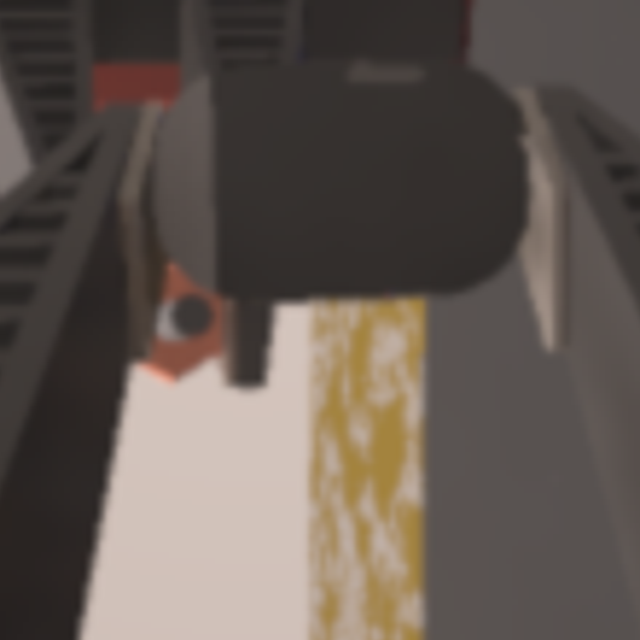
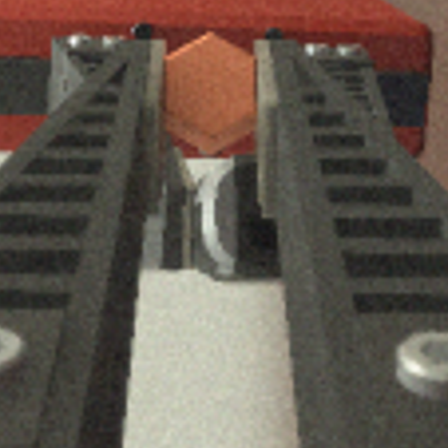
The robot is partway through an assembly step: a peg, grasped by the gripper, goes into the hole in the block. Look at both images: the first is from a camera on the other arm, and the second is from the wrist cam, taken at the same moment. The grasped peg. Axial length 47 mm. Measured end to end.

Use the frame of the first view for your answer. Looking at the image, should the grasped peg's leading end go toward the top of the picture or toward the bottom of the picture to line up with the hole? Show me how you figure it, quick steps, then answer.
Tip at (192, 315), hole at (280, 170)
Gap along the axis ≈ 2.3 mm
Pushed straight in, it lands at (190, 315)
Its miss has a component of 144.9 px toward the bottom of the picture
Scale that way ≈ 10.05 px/mm
Offset = 144.9 / 10.05 = 14.4 mm
So: Up
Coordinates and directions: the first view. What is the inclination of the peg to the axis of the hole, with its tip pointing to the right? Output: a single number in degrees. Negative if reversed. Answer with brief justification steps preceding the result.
Tip at (192, 315)
30 mm back along its center line: (174, 321)
If it were straight, that would be at (213, 316)
The difference has a component of 38.7 px to the left
At about 8.47 px/mm, that's 38.7 / 8.47 = 4.6 mm
Its back end leans asin(4.6 / 30) = 9° that way, so its tip points to the right
So: 9
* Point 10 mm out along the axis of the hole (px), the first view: (284, 178)
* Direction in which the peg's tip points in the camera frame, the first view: [0.10, -0.18, -0.98]
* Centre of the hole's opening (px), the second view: (265, 232)
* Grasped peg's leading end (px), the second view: (210, 143)
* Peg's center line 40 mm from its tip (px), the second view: (210, 95)
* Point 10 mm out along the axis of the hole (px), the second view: (278, 227)
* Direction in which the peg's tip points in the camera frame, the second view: [0.04, 0.29, 0.96]
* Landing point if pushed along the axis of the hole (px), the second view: (208, 145)
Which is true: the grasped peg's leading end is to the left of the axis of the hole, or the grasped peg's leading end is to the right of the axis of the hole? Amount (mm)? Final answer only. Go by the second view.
Left, 9.4 mm
